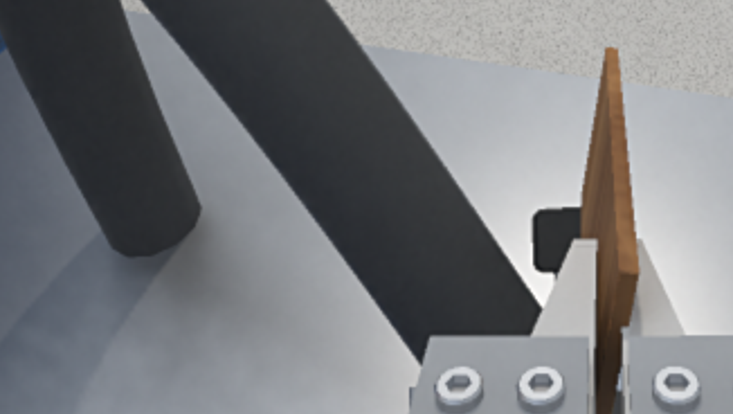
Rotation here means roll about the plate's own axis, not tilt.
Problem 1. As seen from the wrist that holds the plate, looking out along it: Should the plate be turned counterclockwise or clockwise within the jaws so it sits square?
Counterclockwise
